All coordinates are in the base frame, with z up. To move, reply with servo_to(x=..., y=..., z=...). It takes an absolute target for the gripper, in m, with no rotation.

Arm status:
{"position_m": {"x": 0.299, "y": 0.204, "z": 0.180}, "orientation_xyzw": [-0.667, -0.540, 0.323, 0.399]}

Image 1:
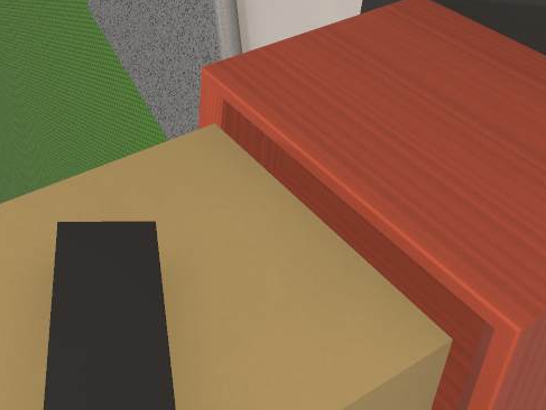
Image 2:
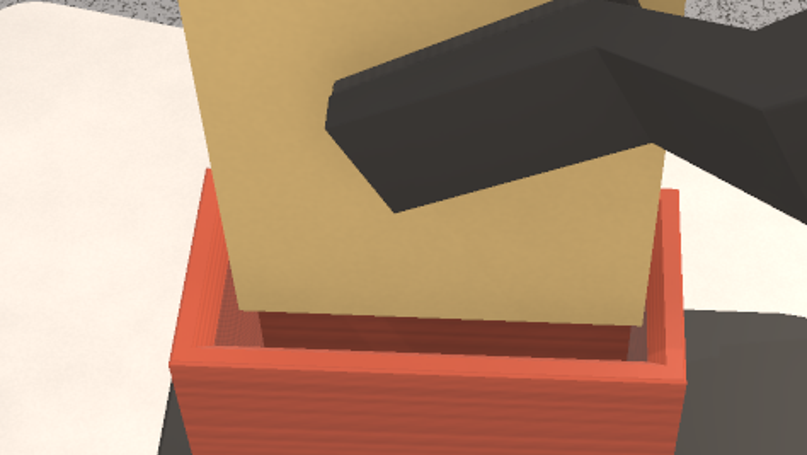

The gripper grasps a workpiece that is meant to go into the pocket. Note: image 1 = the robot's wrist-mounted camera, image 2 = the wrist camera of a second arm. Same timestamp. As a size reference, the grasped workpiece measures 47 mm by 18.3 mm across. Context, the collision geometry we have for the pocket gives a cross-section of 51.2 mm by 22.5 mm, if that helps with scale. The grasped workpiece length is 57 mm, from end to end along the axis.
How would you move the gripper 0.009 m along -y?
servo_to(x=0.299, y=0.195, z=0.180)

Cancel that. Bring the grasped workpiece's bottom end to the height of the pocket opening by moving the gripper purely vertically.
servo_to(x=0.299, y=0.204, z=0.178)
